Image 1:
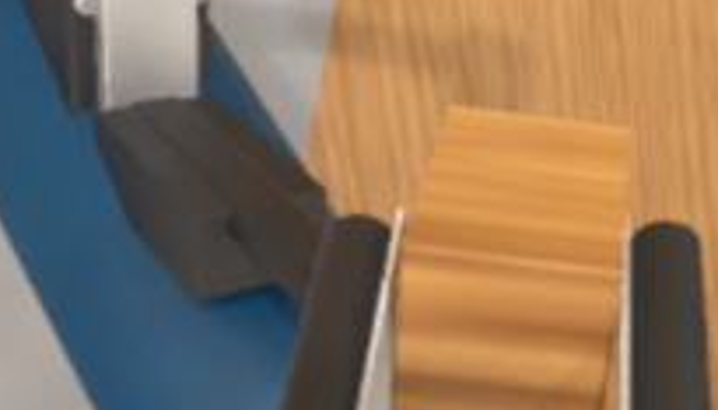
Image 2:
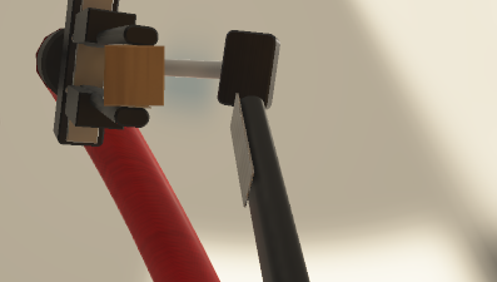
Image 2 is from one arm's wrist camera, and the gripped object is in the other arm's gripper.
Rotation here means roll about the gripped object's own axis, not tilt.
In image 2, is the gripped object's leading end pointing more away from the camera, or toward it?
Toward
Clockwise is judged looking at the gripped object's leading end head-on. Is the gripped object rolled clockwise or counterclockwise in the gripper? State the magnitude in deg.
Counterclockwise, 5.9°
